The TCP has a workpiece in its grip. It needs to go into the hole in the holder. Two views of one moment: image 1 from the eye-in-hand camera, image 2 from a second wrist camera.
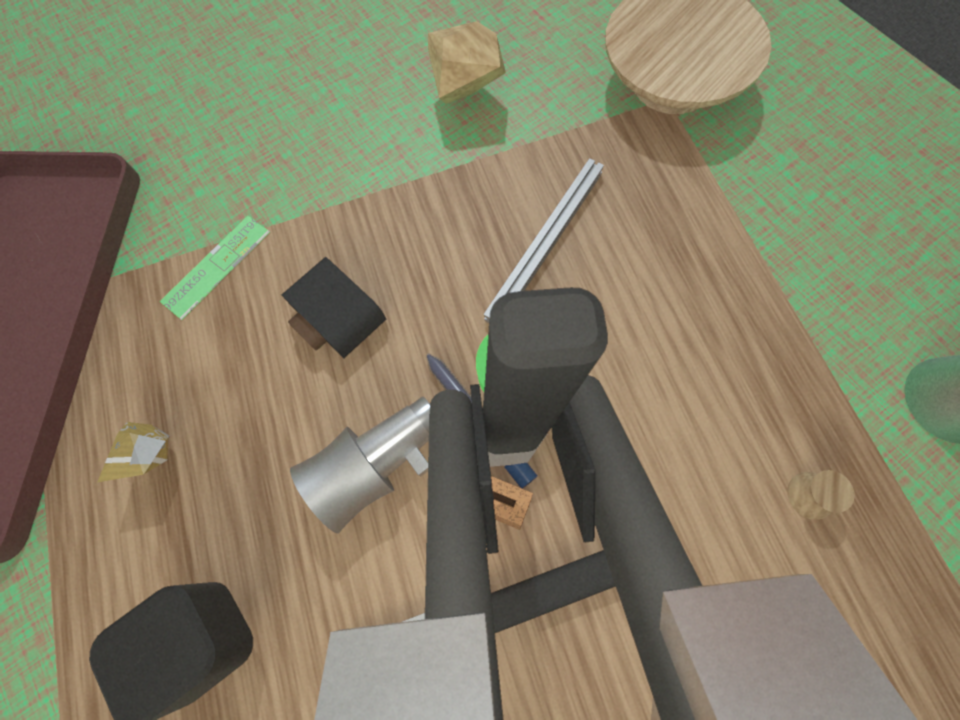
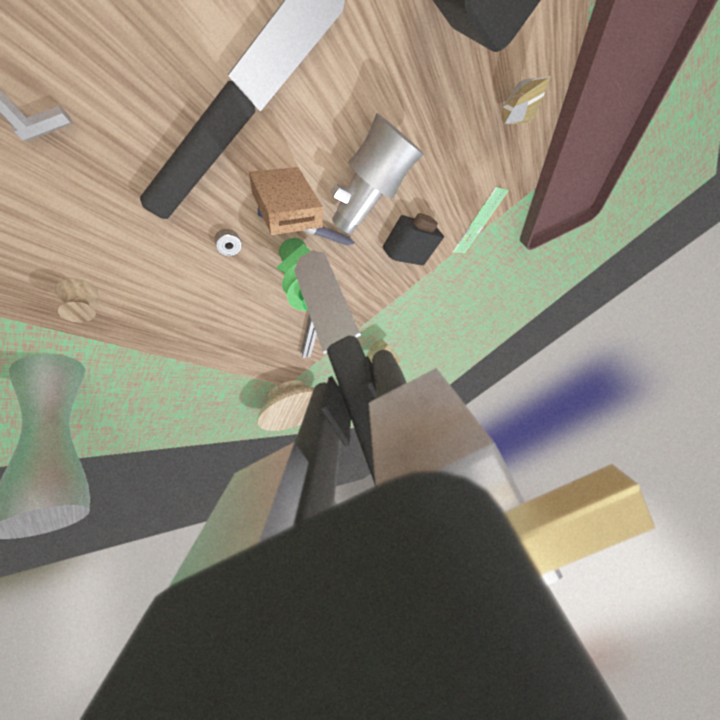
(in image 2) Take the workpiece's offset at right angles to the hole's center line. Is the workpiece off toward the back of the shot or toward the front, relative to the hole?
Toward the back
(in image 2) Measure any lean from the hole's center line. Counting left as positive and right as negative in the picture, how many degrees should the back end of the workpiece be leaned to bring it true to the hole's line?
-4°
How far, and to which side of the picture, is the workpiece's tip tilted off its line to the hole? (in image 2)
4° to the right
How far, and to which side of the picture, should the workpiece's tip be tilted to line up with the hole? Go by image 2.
4° to the left
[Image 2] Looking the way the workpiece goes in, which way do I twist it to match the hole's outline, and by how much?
Clockwise, 28°
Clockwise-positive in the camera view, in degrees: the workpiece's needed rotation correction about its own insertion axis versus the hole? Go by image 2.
28°
